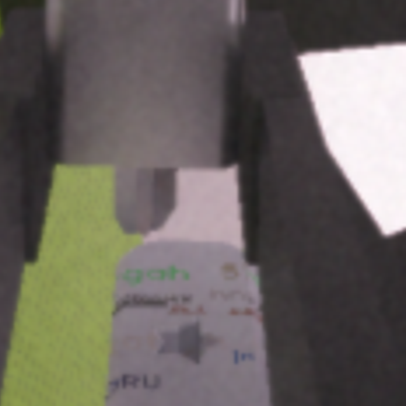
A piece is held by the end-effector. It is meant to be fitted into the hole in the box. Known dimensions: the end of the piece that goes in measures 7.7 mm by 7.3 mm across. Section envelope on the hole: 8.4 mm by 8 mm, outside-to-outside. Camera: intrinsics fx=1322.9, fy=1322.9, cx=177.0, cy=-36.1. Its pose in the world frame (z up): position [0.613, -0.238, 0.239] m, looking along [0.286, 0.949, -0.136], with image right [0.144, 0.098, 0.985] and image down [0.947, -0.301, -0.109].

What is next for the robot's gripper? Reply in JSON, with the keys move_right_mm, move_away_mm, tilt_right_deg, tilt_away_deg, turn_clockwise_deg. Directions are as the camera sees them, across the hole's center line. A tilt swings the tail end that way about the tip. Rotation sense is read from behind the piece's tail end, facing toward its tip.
{"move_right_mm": 5.3, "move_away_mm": -6.0, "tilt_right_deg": -1, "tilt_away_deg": -1, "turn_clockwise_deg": 0}

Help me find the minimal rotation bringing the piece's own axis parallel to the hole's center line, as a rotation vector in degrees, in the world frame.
[0, -1, 1]

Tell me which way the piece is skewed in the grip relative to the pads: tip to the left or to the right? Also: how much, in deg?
Left, 2 degrees

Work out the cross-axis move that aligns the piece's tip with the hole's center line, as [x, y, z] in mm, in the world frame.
[0.9, -5.4, 5.8]

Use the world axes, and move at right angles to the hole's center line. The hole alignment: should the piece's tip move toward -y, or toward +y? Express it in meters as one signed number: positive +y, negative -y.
-0.0054

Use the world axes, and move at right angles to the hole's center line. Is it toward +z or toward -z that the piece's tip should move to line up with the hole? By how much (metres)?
+z, 0.0058 m
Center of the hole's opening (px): (185, 339)
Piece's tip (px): (141, 228)
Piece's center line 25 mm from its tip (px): (146, 28)
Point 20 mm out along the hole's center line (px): (188, 184)
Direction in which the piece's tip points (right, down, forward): [-0.03, 0.96, 0.29]
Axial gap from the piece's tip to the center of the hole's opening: 0.0111 m
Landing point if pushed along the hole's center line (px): (140, 310)
